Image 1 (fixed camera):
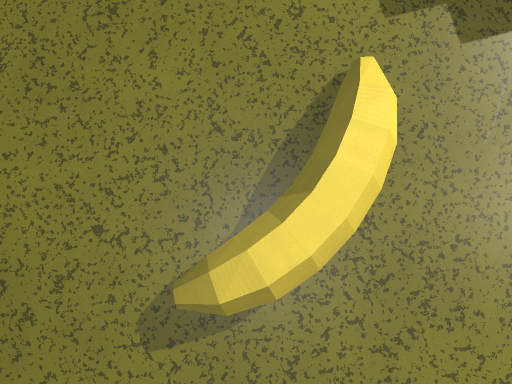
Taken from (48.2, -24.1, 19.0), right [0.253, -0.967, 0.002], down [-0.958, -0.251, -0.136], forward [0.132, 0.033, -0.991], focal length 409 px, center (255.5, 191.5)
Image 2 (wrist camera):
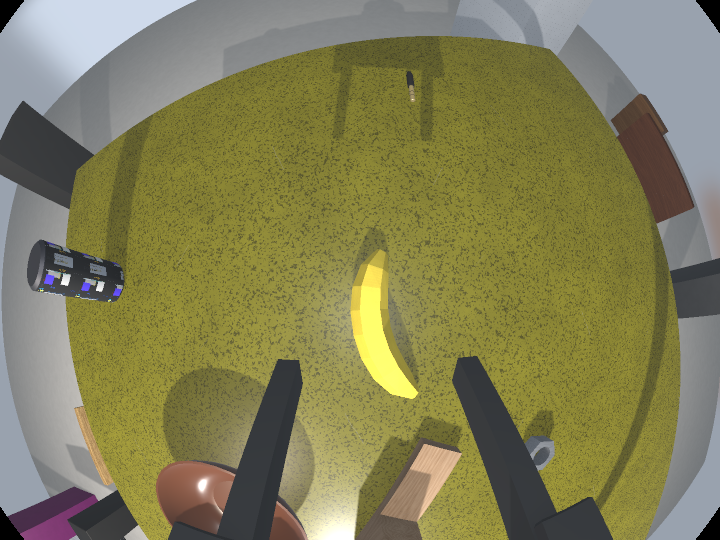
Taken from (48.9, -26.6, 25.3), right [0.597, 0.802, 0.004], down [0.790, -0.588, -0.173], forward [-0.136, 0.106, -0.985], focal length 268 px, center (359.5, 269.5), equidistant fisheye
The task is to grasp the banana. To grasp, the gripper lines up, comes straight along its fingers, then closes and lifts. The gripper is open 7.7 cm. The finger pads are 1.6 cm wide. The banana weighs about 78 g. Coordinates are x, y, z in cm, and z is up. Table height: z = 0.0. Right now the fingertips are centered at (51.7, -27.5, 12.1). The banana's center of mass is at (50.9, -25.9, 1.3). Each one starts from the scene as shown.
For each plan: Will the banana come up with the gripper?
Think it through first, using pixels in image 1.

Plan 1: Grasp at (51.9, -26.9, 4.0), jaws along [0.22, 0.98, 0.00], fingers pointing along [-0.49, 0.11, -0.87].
Open fingertips: (263, 125) and (449, 219)
Their height above the table: 4.0 cm
Way in: clear.
Between the pads: nothing. They close 0.8 cm short of it.
Answer: No.

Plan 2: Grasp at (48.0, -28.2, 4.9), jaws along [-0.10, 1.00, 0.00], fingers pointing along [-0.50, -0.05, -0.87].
Open fingertips: (258, 267) and (485, 303)
Their height above the table: 4.9 cm
Way in: clear.
Between the pads: nothing. They close 2.0 cm short of it.
Answer: No.

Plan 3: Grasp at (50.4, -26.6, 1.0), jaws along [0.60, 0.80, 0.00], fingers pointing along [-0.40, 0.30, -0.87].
Open fingertips: (268, 148) and (380, 283)
Their height above the table: 1.0 cm
Way in: clear.
The fingers overlap it by 2.7 cm from their tips.
Width at the pads: 3.7 cm
Once gripped, the pads press on it about 10° from head-on.
Weight: about 78 g
Center of mass: (311, 199)
The pads can hold that.
Answer: Yes.

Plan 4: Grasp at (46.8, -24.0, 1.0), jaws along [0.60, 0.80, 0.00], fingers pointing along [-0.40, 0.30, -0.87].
Open fingertips: (190, 209) and (301, 351)
Their height above the table: 1.0 cm
Way in: clear.
The fingers overlap it by 2.7 cm from their tips.
Width at the pads: 3.2 cm
Once gripped, the pads press on it head-on.
Weight: about 78 g
Center of mass: (311, 199)
The pads can hold that.
Answer: Yes.
